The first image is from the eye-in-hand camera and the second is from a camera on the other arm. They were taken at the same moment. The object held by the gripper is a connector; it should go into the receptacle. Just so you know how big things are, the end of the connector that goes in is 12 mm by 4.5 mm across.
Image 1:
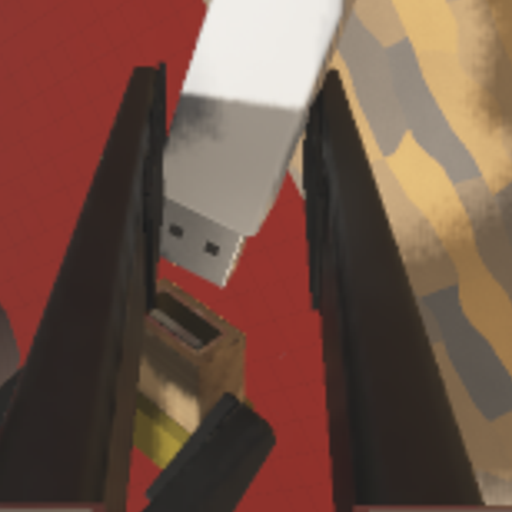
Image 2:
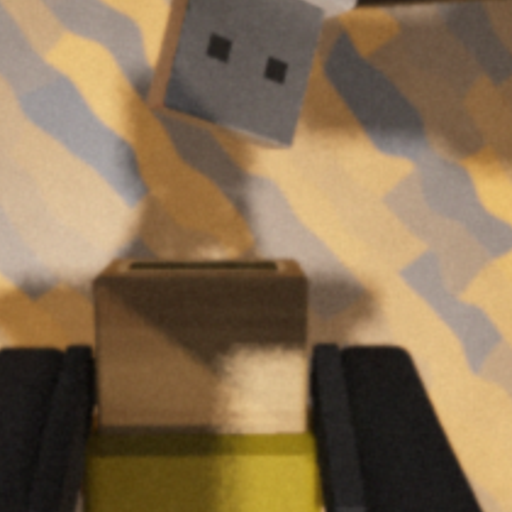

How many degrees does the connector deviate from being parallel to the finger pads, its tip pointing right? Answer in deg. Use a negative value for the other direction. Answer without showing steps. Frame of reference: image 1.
-15
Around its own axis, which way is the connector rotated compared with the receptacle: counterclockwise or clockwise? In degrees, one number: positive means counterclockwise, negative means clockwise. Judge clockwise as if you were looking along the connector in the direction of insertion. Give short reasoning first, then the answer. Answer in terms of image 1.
Across its tip, its midline runs from (150, 240) to (229, 279)
Matched to the receptacle, that would run from (161, 231) to (218, 288)
So it's rolled about 25° counterclockwise
So: 25
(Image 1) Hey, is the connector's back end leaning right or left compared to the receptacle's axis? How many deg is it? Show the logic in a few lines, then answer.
Tip at (189, 259)
30 mm back along its center line: (251, 90)
If it were straight, that would be at (187, 70)
The difference has a component of 62.9 px right
At about 8.11 px/mm, that's 62.9 / 8.11 = 7.8 mm
Its back end leans asin(7.8 / 30) = 15° that way, so its tip points left
So: Right, 15°
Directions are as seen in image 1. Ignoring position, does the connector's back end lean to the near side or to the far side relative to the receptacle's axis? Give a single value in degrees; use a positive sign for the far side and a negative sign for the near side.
-6
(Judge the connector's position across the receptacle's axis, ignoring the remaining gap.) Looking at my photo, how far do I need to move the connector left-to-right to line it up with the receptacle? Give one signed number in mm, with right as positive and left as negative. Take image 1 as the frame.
-1.4 mm
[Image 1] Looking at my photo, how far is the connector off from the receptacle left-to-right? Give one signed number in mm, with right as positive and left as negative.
+1.4 mm
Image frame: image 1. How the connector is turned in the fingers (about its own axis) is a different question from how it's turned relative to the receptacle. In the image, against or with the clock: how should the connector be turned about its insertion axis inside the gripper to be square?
against the clock
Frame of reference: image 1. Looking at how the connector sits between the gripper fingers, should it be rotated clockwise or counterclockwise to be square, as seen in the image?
Counterclockwise
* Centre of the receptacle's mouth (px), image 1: (180, 319)
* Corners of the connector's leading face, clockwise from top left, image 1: (156, 230), (235, 269), (223, 289), (143, 249)
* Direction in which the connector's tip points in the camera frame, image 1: [-0.29, 0.79, 0.54]
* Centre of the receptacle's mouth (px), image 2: (203, 266)
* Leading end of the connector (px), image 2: (219, 129)
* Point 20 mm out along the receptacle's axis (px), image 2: (201, 19)
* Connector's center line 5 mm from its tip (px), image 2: (234, 70)
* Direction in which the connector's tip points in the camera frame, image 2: [-0.24, 0.97, 0.03]
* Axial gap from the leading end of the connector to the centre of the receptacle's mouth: 11.4 mm
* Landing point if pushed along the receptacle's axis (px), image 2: (219, 265)
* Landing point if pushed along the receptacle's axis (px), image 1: (190, 322)
